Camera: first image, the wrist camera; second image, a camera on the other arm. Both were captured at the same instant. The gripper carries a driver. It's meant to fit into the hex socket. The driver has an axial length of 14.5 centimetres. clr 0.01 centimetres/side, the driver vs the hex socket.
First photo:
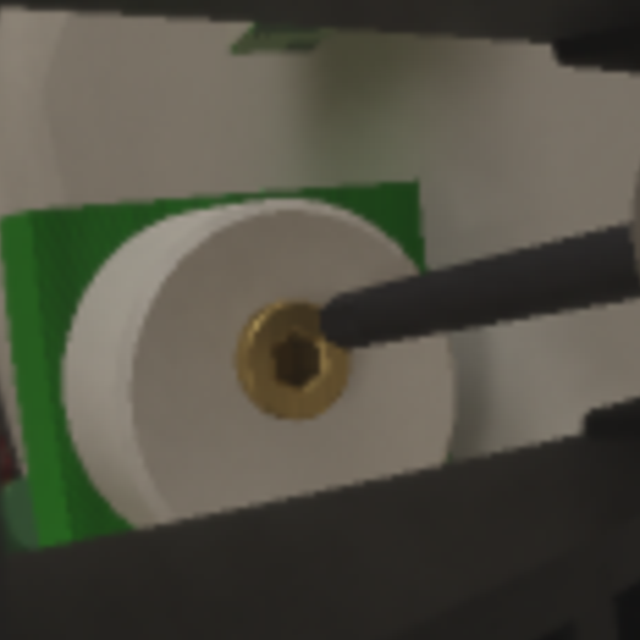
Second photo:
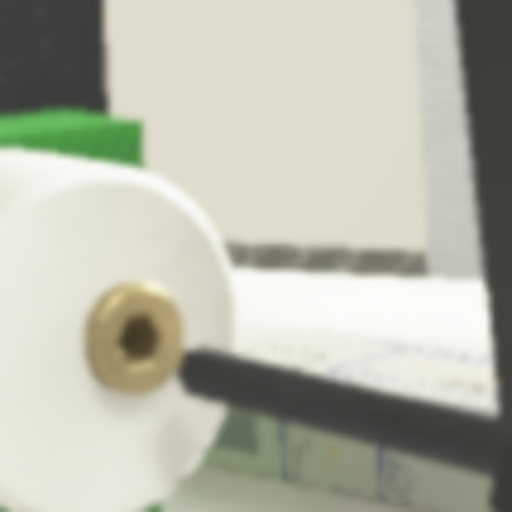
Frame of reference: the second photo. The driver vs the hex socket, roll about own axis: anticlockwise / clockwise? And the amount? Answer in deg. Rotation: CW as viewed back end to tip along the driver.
clockwise, 2°
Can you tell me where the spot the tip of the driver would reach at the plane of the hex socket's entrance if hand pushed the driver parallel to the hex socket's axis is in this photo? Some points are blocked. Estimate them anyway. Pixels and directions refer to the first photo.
(322, 322)
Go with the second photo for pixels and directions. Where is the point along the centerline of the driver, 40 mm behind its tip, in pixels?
(422, 429)
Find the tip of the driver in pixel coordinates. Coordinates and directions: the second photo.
(192, 370)
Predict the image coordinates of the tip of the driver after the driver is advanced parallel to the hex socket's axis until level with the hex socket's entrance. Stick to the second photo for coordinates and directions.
(169, 363)
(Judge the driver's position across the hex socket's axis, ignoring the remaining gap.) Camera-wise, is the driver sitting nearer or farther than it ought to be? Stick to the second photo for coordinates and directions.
farther
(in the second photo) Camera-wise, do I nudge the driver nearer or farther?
nearer
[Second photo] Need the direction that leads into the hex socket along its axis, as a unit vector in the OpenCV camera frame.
[-0.49, 0.01, 0.87]
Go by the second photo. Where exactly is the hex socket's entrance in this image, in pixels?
(142, 340)
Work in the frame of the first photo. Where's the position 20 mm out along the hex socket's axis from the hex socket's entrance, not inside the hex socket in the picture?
(374, 366)
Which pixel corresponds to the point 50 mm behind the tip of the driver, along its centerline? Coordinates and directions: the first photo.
(584, 271)
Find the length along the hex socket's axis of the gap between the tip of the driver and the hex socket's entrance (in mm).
5 mm
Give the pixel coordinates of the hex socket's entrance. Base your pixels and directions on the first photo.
(299, 360)
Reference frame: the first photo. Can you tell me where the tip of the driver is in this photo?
(340, 322)
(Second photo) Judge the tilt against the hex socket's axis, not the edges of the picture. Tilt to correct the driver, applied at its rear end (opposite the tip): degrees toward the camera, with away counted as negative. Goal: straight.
6°
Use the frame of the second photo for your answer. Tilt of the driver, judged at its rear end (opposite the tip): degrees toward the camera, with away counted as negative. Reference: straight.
-6°
